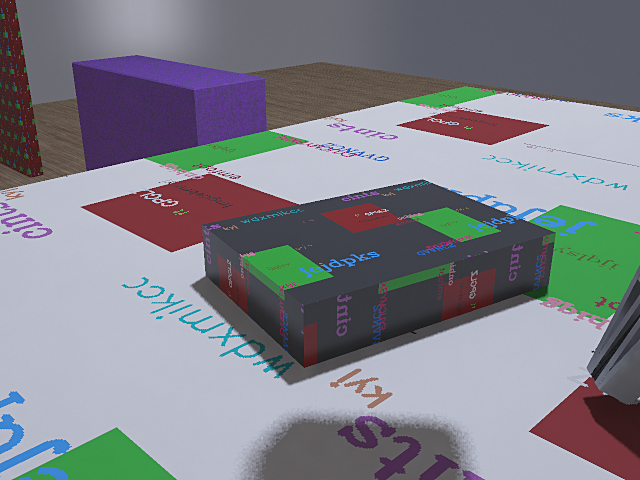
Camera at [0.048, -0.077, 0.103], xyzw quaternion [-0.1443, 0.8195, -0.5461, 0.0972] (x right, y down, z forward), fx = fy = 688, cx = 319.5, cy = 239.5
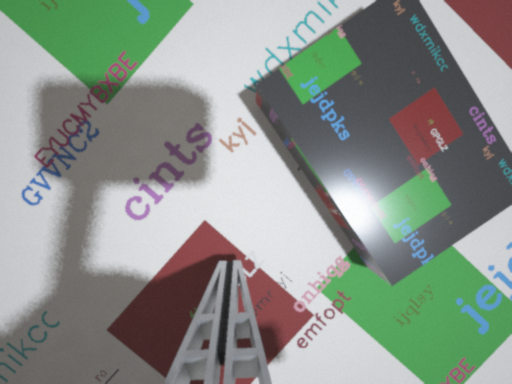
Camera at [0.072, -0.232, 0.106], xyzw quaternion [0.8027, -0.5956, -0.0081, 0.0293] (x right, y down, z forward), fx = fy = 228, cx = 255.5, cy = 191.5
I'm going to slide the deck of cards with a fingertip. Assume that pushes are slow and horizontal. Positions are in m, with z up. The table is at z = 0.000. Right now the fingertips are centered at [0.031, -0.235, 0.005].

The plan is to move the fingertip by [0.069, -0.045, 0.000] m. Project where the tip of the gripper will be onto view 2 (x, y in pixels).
[371, 150]

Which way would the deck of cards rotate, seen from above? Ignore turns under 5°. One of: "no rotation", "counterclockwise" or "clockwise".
no rotation

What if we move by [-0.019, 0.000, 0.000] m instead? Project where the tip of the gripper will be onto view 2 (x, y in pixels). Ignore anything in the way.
[218, 307]
